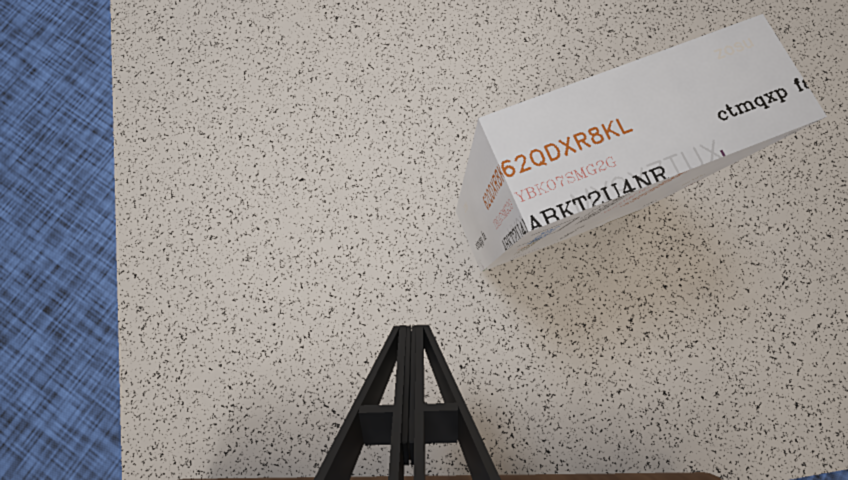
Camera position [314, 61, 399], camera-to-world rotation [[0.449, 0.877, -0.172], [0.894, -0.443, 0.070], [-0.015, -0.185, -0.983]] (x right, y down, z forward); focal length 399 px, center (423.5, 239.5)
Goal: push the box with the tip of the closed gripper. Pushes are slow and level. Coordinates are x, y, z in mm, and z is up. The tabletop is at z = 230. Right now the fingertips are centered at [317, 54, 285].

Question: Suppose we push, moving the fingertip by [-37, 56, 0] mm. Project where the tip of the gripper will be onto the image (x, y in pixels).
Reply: [525, 139]

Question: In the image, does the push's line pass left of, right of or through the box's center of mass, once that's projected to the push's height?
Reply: Left of it

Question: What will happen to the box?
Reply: It slides, and turns clockwise by about 15° (seen from above).
